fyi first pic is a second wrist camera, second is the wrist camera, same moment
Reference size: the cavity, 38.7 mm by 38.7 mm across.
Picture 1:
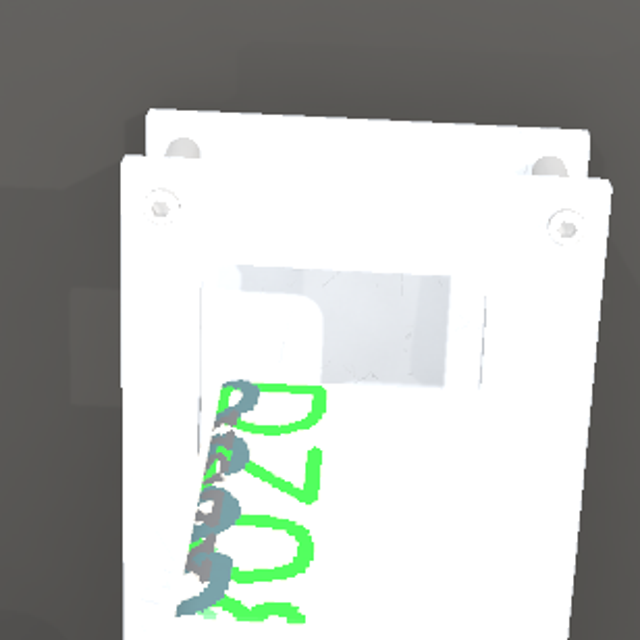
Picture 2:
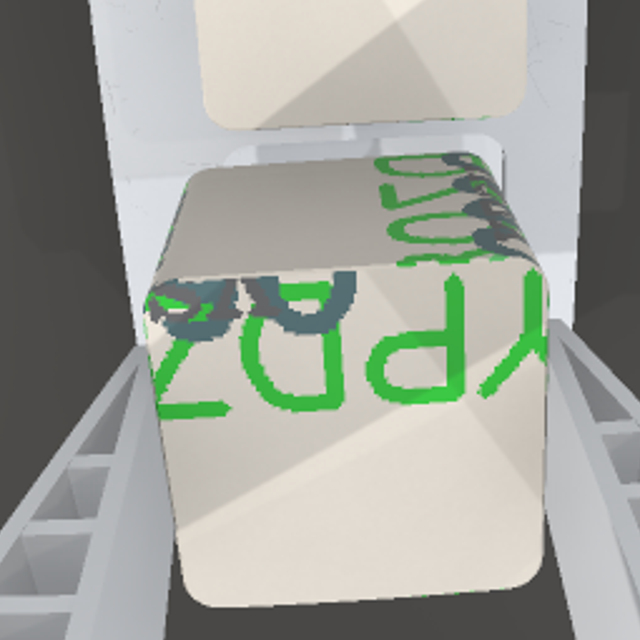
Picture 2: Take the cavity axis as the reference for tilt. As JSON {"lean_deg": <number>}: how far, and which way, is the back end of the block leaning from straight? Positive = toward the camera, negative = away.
{"lean_deg": 6}

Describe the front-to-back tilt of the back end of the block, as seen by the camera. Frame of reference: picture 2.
Leaning toward the camera

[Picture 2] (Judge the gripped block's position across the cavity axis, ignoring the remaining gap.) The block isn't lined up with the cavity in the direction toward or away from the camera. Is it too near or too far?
Too near

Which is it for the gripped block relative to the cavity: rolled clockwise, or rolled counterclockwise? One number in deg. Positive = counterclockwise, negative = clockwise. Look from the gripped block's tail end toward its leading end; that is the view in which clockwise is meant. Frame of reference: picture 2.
1
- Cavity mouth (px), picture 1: (338, 399)
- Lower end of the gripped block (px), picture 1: (360, 509)
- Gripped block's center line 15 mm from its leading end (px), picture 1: (357, 602)
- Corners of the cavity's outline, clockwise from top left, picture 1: (199, 262), (489, 277), (470, 529), (196, 513)
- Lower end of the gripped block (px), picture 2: (344, 302)
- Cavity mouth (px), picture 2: (368, 267)
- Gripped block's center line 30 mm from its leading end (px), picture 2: (353, 417)
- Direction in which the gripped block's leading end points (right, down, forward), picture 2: [-0.04, -0.39, 0.92]
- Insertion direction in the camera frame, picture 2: [-0.04, -0.49, 0.87]
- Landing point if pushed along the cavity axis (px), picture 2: (341, 240)
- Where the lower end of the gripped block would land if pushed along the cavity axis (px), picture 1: (363, 429)
